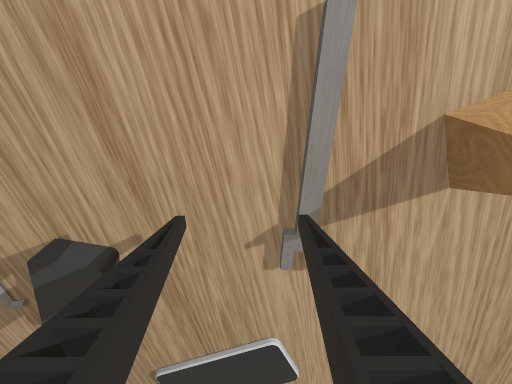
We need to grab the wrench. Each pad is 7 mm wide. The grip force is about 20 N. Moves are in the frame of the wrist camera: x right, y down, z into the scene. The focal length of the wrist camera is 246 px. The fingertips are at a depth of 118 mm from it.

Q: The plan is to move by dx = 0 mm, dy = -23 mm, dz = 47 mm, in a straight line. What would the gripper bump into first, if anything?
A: Nothing

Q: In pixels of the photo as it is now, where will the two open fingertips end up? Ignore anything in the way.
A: (206, 179) and (286, 178)
